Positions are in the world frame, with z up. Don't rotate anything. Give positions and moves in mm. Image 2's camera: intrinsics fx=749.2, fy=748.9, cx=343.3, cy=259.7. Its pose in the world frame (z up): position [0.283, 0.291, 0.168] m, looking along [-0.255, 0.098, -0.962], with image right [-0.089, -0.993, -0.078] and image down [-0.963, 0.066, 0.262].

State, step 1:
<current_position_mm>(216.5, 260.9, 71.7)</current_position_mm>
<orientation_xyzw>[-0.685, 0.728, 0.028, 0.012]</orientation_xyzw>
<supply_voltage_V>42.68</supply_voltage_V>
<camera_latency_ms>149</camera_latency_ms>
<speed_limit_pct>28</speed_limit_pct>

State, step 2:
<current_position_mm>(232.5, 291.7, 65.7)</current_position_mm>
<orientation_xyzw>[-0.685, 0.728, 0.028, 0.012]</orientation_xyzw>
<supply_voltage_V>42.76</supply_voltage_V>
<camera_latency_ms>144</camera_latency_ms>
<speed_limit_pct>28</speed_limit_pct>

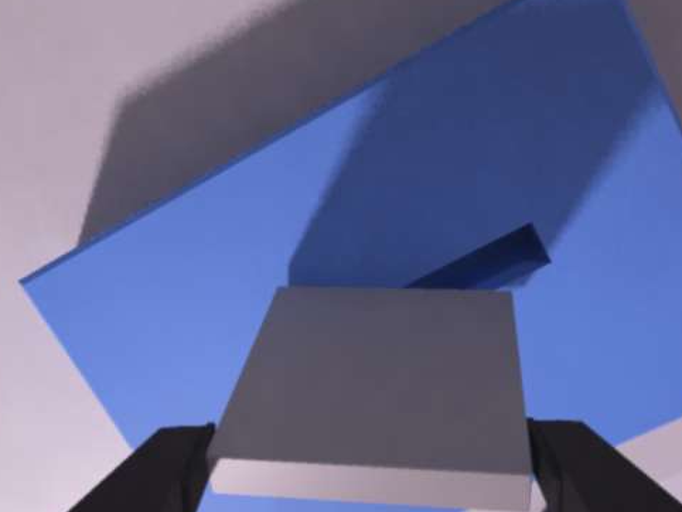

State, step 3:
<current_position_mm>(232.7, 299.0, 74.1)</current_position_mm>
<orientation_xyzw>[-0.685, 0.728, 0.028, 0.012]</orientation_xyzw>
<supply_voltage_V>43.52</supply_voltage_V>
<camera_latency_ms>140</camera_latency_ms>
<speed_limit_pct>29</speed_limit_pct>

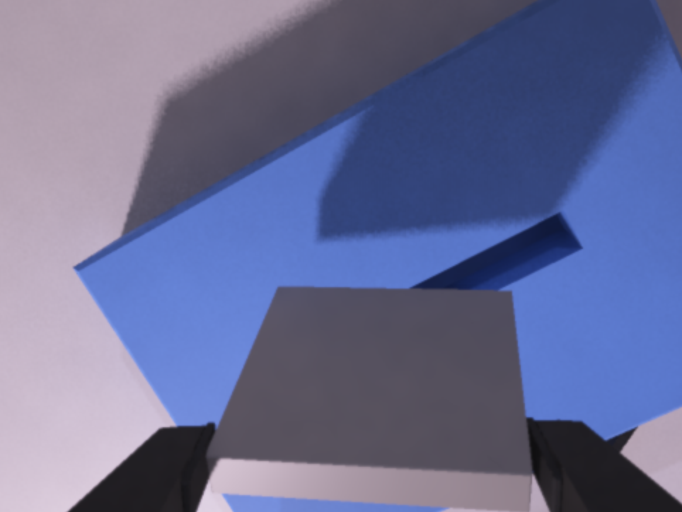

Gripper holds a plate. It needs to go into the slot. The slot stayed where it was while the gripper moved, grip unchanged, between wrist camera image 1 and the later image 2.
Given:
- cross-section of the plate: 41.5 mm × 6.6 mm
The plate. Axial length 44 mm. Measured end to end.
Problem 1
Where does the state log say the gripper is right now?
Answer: (232.7, 299.0, 74.1)
